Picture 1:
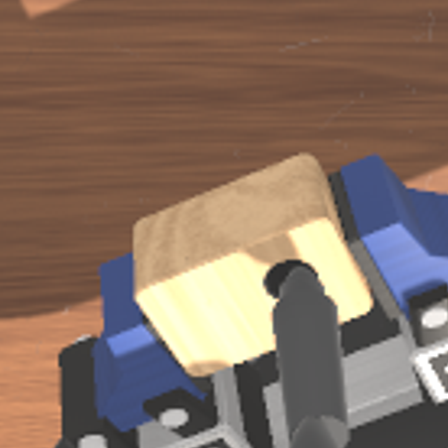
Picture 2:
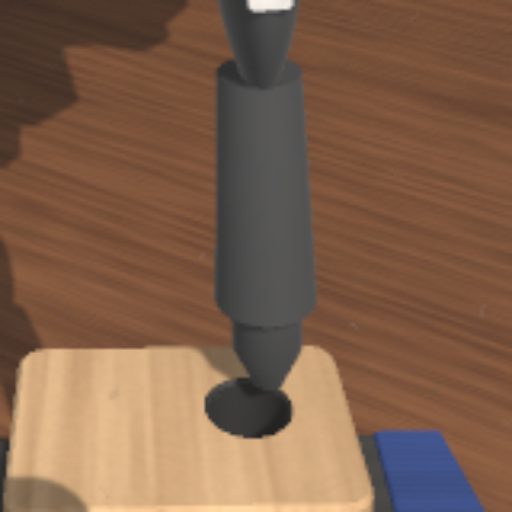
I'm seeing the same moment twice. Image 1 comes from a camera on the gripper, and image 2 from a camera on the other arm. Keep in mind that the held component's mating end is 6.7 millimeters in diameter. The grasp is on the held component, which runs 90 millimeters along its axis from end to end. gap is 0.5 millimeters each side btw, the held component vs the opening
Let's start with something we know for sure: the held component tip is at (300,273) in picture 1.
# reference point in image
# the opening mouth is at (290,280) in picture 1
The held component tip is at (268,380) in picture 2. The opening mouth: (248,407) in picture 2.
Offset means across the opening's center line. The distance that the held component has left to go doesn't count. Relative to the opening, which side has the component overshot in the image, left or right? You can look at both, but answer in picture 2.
Right

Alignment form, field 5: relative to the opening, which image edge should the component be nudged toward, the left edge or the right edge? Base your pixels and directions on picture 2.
Left edge

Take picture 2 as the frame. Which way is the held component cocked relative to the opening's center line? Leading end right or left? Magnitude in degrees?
Right, 3 deg

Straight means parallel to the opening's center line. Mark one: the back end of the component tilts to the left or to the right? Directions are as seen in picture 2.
left

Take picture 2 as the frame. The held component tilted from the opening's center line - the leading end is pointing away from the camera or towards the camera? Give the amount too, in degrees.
Towards, 1 deg

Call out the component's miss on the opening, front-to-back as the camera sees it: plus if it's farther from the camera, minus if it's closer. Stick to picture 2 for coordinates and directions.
+2.1 mm

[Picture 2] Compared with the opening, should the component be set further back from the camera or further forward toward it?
Further forward

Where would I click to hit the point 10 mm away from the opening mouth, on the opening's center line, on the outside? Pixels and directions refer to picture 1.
(298,327)

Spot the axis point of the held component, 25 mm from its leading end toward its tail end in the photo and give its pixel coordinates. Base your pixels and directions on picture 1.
(314,400)

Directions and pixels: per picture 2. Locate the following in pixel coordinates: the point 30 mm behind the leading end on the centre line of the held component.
(259,83)

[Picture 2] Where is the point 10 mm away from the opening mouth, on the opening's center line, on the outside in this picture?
(250,310)

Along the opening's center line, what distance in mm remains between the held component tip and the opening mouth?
1.4 mm

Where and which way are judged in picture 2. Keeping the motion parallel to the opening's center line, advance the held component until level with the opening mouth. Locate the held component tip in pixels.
(268,393)

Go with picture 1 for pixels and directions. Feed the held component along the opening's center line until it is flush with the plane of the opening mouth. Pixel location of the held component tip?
(298,267)
